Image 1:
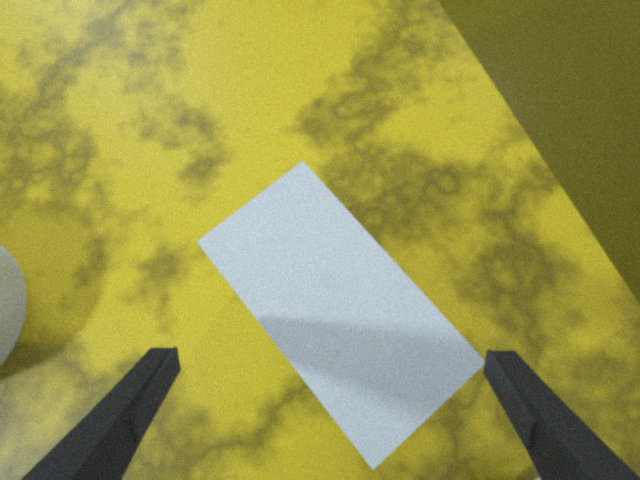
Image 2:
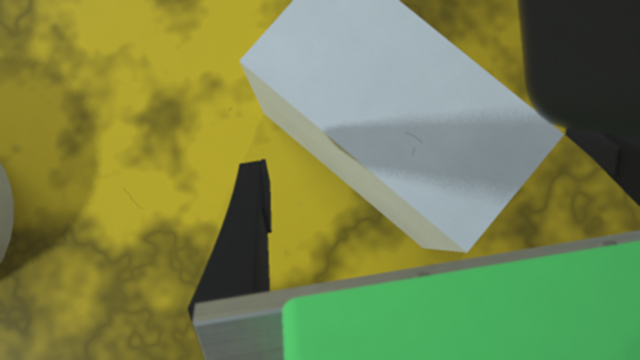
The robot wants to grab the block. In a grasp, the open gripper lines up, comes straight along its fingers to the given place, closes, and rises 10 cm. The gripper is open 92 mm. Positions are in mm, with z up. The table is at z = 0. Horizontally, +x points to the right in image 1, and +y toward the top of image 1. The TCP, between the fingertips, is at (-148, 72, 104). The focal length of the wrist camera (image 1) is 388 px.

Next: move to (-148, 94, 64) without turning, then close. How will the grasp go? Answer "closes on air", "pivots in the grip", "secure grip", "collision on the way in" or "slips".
collision on the way in

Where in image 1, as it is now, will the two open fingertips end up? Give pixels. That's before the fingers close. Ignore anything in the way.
(218, 300) and (439, 301)

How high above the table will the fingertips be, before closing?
64 mm
